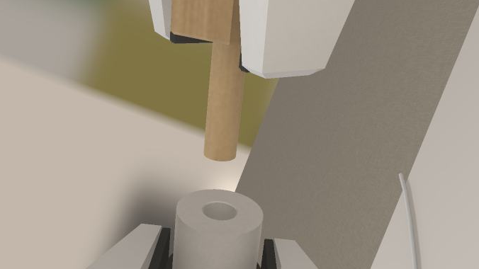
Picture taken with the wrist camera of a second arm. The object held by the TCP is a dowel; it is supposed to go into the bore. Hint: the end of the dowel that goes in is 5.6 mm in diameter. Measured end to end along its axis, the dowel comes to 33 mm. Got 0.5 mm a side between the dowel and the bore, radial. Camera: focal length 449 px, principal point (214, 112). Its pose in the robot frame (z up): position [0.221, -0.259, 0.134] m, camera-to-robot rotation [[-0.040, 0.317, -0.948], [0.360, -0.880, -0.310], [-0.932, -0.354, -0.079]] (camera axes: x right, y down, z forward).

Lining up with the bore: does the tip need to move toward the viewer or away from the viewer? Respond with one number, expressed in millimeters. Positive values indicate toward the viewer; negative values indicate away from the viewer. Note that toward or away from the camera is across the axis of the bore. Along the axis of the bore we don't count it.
-6.0
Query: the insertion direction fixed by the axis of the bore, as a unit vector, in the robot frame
[0.00, -0.96, -0.28]
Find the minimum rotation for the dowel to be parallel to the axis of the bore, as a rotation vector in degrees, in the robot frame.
[0, 0, 0]
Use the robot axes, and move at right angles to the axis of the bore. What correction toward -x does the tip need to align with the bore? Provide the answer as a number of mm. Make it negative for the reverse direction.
+5.9
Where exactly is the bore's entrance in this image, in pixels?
(219, 210)
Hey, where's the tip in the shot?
(219, 154)
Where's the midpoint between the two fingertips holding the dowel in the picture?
(228, 54)
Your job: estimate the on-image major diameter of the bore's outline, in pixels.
34 px
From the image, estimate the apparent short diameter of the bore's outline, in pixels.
18 px
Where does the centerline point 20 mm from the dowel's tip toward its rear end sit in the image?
(230, 38)
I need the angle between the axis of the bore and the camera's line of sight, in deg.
59°
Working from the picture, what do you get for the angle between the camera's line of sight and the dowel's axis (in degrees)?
66°
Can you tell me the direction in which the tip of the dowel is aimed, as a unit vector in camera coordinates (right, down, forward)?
[-0.08, 0.94, 0.32]
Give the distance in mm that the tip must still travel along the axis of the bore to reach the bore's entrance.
14.4 mm
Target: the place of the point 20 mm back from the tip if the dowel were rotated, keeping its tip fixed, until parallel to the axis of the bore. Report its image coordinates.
(230, 38)
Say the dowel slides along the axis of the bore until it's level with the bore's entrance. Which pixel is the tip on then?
(212, 226)
